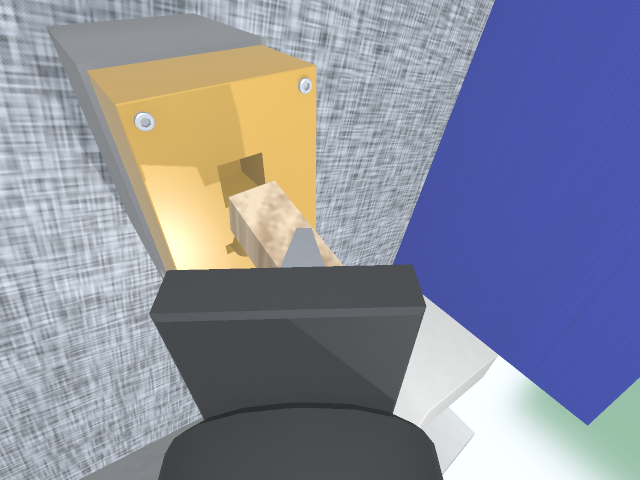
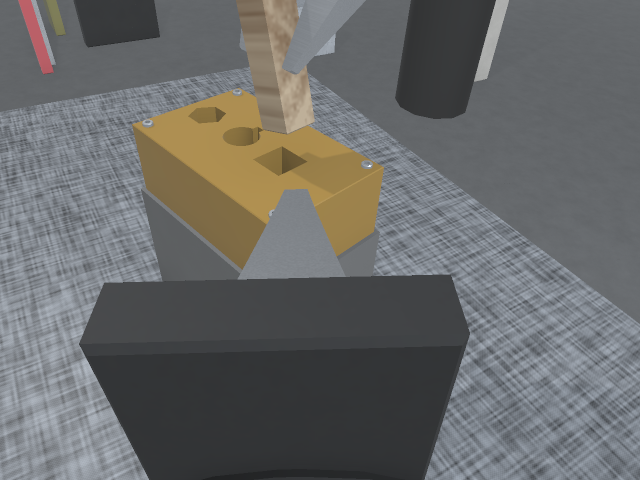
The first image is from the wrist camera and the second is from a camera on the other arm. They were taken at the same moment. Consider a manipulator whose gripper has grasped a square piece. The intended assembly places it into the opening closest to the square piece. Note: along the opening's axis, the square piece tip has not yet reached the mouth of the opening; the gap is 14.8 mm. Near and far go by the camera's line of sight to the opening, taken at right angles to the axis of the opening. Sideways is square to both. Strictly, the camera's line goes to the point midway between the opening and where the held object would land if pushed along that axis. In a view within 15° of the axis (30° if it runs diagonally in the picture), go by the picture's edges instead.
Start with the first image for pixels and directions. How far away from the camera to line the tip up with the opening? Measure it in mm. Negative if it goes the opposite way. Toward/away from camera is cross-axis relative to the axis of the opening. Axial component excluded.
3
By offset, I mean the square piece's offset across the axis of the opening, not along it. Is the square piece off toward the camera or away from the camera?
toward the camera
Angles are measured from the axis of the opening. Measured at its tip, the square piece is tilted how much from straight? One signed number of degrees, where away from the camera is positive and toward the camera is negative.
-13.4°
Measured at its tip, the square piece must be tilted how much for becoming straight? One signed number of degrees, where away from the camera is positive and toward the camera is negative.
+13.4°
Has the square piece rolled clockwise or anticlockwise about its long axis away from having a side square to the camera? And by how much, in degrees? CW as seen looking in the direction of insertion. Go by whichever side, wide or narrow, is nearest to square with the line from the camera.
23.3 degrees clockwise
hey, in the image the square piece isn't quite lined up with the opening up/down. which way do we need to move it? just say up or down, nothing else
up
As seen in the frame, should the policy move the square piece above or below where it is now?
Above
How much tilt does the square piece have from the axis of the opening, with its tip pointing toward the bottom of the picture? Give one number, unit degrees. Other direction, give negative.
-8.4
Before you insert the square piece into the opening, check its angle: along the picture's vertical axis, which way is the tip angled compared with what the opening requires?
Up
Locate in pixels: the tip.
(250, 204)
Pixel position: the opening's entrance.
(243, 180)
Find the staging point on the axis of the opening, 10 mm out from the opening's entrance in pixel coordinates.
(257, 192)
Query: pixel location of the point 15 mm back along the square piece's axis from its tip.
(274, 236)
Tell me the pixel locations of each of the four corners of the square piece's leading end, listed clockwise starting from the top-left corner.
(229, 196), (271, 181), (269, 210), (231, 226)
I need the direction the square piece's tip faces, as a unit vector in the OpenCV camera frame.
[-0.57, -0.71, 0.41]
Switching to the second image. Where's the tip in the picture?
(288, 126)
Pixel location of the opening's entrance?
(280, 160)
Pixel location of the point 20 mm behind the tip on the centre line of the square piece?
(280, 79)
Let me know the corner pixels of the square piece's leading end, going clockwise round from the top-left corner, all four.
(265, 130), (290, 119), (312, 123), (287, 134)
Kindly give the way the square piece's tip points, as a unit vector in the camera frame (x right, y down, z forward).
[0.14, 0.85, 0.50]
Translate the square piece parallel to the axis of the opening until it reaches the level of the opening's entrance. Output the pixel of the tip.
(288, 156)
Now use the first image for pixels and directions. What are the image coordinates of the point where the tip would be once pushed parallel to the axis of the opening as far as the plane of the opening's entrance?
(230, 184)
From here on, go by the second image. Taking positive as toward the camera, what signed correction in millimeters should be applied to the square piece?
+3 mm
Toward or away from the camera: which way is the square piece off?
Away from the camera
